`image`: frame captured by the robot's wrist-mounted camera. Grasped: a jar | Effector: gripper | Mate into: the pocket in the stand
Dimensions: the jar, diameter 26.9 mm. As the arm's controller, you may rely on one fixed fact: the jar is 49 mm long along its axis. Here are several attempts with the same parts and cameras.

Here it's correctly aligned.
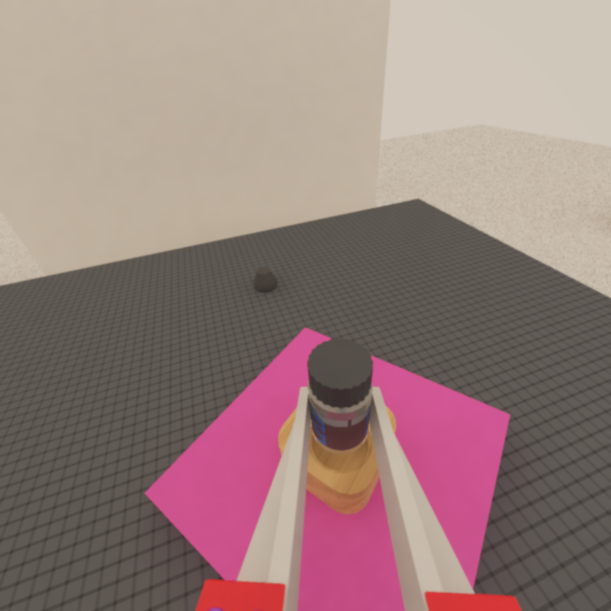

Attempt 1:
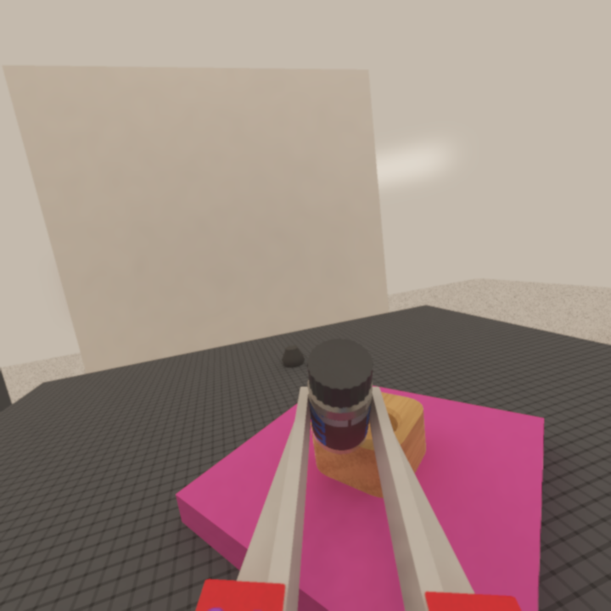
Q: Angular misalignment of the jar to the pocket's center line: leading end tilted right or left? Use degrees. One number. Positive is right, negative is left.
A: -5

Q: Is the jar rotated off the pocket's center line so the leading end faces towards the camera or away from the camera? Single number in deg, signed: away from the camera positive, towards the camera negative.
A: +28

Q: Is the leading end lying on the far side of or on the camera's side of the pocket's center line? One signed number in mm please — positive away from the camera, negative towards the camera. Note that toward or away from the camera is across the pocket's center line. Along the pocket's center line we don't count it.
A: -14.6

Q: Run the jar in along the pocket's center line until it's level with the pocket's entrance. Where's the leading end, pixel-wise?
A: [340, 438]

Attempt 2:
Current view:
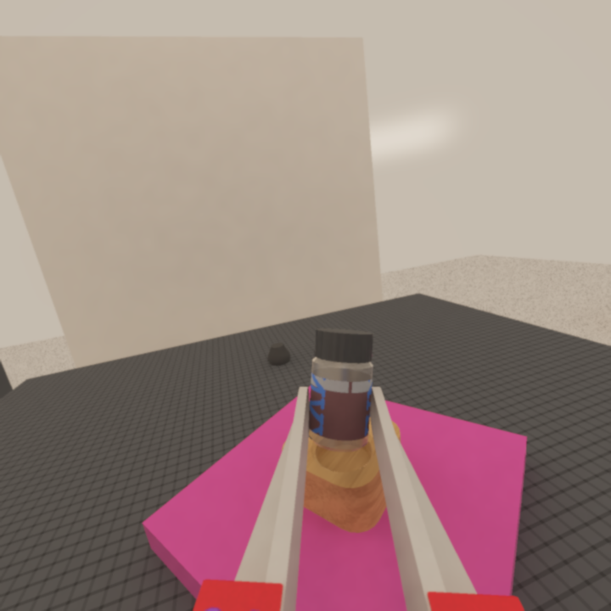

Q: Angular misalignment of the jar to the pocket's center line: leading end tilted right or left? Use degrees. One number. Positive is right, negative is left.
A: -11

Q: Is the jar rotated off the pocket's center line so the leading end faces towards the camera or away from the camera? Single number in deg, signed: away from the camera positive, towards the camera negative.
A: -16

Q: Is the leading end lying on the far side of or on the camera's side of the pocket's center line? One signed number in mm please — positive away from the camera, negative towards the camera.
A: -14.1

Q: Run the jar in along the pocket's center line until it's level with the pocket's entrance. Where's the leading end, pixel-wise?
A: [341, 468]

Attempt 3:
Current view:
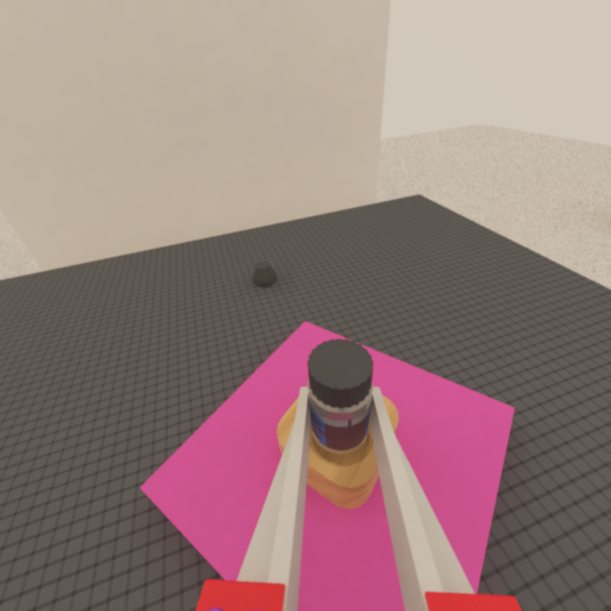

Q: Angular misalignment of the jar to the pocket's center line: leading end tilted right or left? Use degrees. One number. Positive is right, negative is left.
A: 0

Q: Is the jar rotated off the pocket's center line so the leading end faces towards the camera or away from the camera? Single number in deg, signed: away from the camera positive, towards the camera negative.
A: 0

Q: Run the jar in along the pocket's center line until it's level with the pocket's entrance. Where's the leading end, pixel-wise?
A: [339, 432]

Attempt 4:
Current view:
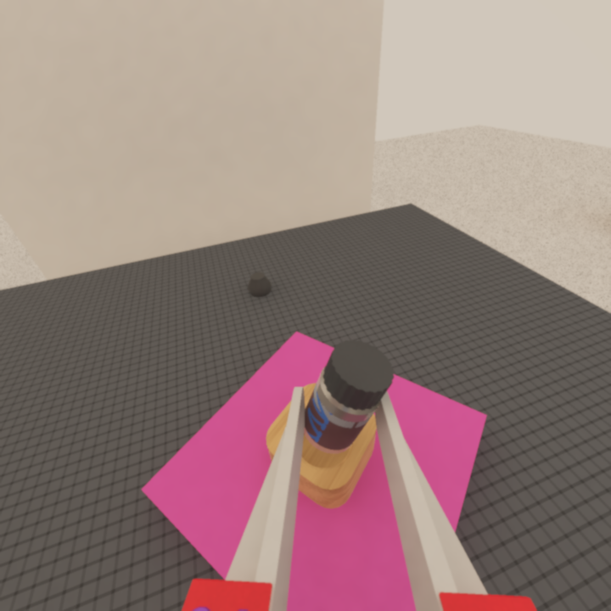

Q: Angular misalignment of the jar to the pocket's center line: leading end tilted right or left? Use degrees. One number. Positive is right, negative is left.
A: -18

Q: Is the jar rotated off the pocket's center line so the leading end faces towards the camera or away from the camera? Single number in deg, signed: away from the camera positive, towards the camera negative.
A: +1

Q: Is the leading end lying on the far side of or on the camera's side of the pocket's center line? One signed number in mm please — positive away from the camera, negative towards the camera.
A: -5.5

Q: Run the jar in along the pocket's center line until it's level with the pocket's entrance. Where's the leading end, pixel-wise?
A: [328, 449]

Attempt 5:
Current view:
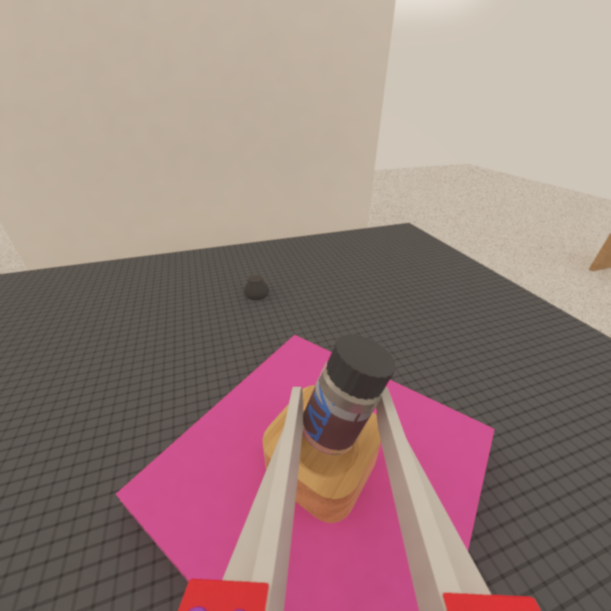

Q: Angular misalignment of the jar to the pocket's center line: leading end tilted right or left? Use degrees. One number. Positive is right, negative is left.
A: -16

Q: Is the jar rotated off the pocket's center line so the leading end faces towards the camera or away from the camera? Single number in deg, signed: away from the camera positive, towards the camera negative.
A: -7

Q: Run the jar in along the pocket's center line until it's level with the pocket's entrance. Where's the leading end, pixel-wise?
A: [325, 443]
